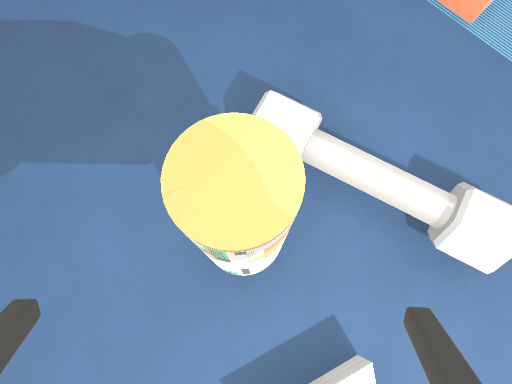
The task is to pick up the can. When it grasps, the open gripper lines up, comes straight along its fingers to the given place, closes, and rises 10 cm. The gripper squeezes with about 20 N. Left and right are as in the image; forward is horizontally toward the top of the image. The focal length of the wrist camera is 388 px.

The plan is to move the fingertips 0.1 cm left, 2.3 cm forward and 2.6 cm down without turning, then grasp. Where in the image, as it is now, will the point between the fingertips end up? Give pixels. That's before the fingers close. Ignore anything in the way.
(227, 245)

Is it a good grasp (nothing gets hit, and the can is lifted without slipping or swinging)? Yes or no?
No

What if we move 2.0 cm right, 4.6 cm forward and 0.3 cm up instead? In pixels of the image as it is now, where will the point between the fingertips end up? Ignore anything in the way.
(285, 161)

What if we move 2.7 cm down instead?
(227, 309)

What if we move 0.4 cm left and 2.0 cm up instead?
(200, 313)
